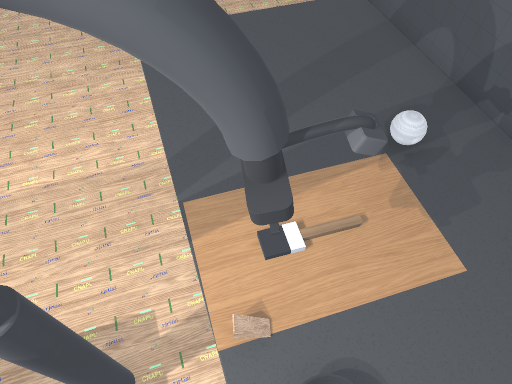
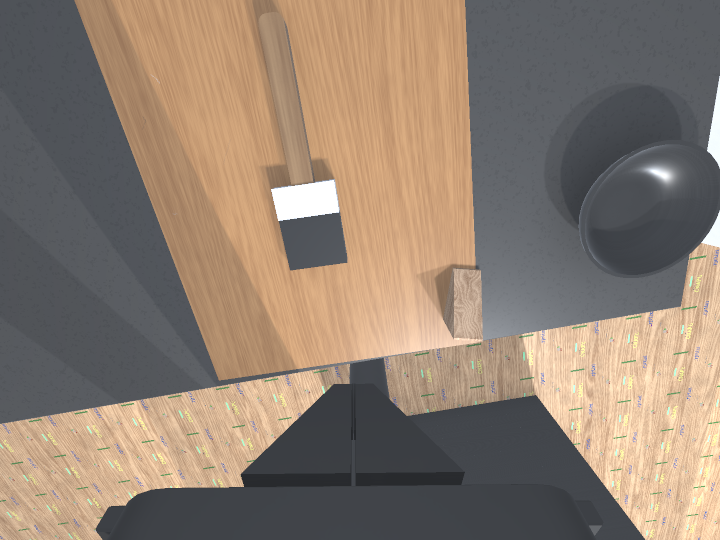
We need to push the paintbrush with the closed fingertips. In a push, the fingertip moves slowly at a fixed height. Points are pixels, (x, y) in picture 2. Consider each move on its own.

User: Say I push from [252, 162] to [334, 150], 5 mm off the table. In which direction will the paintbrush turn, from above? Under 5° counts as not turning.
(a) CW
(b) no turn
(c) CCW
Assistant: a

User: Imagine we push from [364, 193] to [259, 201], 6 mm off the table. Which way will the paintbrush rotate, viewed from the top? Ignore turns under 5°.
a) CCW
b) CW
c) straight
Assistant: b

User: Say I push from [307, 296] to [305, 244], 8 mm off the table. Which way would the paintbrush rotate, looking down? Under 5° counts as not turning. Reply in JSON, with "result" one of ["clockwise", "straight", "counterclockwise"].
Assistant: {"result": "straight"}

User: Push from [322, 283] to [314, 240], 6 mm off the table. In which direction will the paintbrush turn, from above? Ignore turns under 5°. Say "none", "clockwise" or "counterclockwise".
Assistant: none

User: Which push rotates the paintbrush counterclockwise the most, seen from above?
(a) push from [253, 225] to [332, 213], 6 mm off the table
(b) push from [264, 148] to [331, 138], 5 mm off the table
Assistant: (a)
